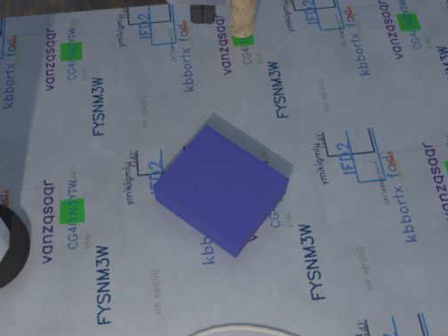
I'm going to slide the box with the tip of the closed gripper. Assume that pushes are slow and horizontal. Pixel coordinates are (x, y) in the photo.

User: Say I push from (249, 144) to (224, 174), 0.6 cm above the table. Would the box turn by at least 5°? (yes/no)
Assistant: yes
